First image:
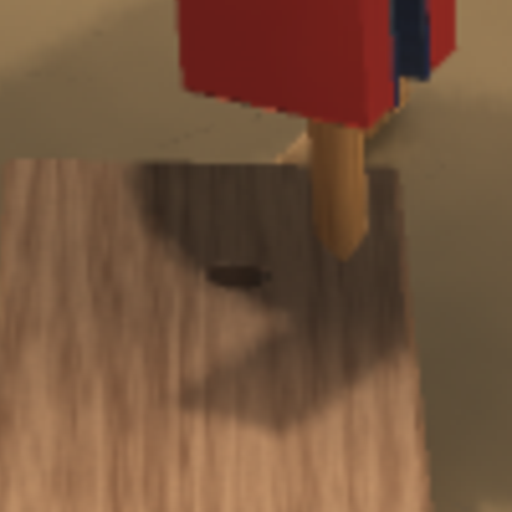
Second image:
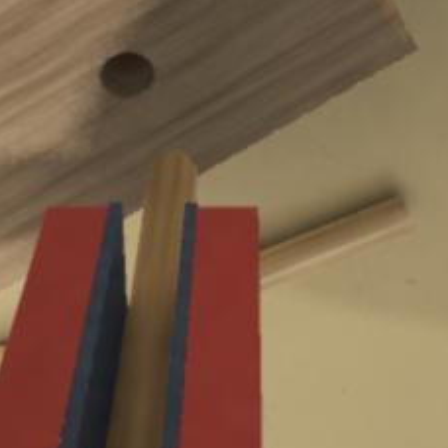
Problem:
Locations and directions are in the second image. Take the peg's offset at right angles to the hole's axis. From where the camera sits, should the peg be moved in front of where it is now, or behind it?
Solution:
in front
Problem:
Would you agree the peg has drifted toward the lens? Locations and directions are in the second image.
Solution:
No
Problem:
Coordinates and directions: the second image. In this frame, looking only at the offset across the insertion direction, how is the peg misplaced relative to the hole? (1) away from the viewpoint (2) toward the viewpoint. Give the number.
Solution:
1
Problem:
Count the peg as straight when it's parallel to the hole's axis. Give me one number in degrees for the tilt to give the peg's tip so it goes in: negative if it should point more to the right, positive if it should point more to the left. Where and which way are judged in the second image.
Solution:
+6.9°
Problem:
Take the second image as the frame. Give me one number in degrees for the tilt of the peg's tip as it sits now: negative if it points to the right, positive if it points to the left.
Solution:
-6.9°
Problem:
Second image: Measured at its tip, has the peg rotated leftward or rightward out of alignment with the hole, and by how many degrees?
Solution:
Rightward, 6.9°
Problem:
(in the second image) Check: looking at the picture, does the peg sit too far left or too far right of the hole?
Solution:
Too far right
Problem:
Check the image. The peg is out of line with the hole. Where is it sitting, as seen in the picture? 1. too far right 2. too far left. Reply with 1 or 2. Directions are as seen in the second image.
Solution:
1
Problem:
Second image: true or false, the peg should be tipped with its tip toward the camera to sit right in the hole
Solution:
true
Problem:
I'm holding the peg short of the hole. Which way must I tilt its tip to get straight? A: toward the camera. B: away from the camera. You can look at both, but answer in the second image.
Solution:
A
